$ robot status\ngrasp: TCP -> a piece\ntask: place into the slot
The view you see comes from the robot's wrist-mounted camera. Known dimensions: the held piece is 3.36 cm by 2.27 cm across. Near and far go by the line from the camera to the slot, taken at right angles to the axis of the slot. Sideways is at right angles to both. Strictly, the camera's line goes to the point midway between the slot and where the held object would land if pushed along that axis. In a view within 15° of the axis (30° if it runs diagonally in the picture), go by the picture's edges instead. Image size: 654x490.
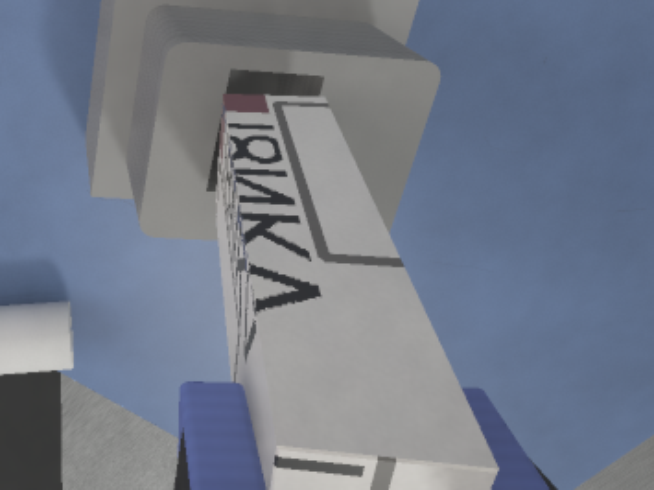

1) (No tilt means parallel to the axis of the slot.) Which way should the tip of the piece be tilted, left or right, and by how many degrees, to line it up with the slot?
Left, 11 degrees

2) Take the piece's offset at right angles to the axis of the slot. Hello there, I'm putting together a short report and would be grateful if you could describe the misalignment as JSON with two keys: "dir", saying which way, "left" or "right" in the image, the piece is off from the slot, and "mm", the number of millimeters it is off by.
{"dir": "left", "mm": 2}

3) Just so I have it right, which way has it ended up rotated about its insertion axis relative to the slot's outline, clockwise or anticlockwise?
Anticlockwise

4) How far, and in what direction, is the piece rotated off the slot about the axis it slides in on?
8 degrees counterclockwise
